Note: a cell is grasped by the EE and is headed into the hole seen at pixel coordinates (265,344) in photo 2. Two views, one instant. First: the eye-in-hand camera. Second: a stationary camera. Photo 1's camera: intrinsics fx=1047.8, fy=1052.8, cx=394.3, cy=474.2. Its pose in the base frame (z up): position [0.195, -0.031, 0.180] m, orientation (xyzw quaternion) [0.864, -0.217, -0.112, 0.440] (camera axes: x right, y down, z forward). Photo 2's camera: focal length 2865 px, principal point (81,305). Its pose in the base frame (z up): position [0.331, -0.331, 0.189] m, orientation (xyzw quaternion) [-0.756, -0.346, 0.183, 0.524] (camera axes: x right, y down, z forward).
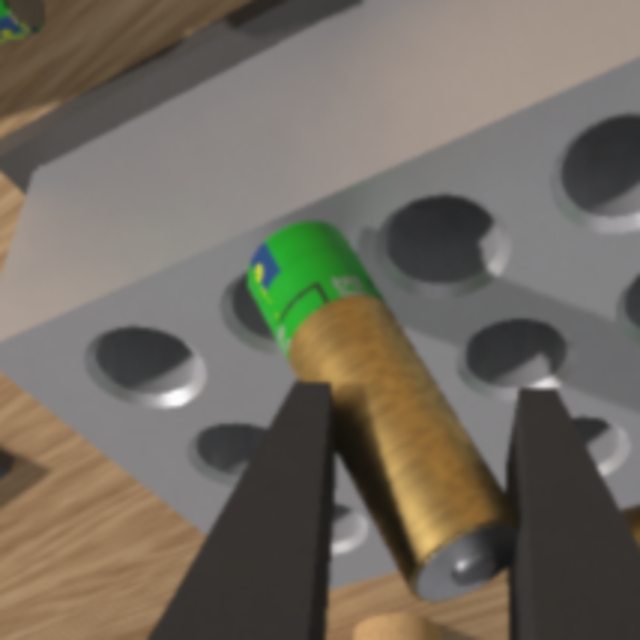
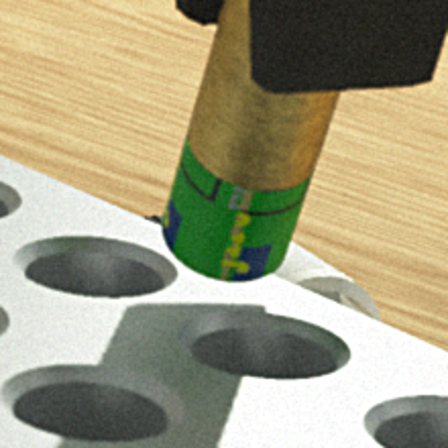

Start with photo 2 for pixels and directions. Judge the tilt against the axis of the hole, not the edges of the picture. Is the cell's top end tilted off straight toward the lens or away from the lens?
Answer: Toward the lens, 23.6 degrees.
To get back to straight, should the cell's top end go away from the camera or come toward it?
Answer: Away
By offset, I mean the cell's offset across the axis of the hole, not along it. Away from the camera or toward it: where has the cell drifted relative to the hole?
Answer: Away from it
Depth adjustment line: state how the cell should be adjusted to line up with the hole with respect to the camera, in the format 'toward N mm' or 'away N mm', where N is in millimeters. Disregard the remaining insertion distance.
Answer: toward 18.4 mm
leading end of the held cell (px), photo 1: (297,263)
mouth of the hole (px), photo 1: (442,249)
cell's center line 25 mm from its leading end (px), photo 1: (375,397)
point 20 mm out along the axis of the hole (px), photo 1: (446,360)
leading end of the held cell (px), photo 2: (223,238)
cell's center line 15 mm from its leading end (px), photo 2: (253,141)
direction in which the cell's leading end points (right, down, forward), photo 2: [-0.18, 0.67, 0.72]
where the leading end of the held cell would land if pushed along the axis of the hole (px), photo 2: (219,274)
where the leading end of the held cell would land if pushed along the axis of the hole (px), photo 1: (299,241)
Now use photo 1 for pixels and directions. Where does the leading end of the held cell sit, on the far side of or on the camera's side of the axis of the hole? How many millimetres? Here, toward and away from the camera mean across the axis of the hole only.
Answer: 0.7 mm to the camera's side
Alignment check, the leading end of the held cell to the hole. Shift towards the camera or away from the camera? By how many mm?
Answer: 0.7 mm away
